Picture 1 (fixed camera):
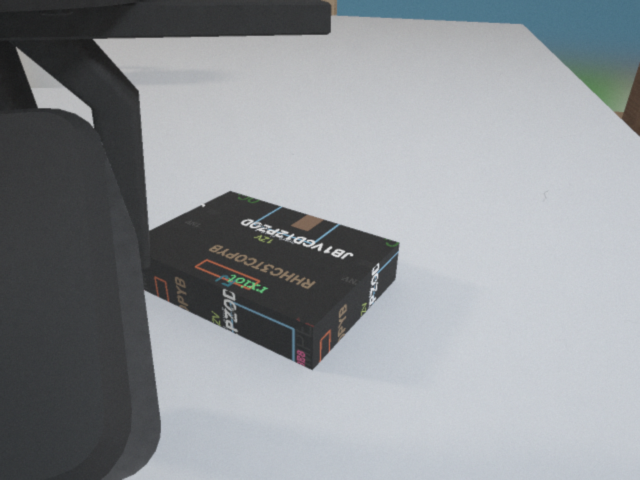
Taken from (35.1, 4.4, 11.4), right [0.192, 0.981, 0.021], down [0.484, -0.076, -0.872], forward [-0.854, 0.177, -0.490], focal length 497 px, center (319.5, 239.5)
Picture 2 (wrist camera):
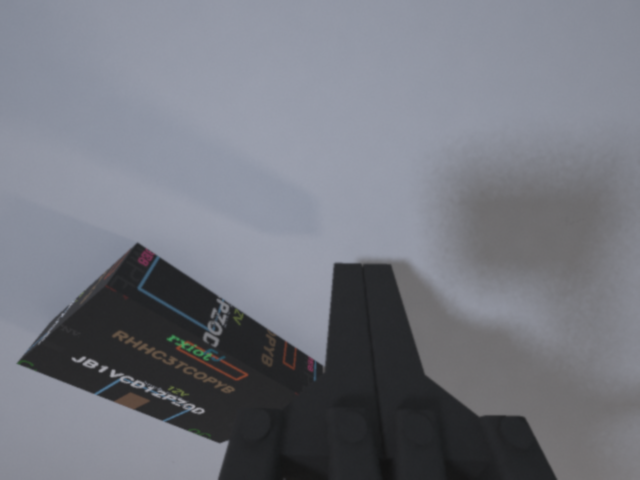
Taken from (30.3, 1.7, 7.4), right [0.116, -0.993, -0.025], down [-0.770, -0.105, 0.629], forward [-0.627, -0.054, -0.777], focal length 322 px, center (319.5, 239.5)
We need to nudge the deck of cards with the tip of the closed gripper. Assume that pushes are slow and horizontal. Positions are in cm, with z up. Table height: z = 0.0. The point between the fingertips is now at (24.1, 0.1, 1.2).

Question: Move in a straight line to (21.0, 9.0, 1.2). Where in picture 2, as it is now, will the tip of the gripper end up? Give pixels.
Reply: (63, 319)

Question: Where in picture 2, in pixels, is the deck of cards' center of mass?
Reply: (187, 364)

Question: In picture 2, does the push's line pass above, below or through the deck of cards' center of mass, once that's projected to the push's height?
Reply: Above it

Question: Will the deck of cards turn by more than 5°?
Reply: Yes.

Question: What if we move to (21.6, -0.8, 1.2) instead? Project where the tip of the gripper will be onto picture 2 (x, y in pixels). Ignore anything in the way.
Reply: (371, 335)

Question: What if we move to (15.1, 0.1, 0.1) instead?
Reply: (322, 393)
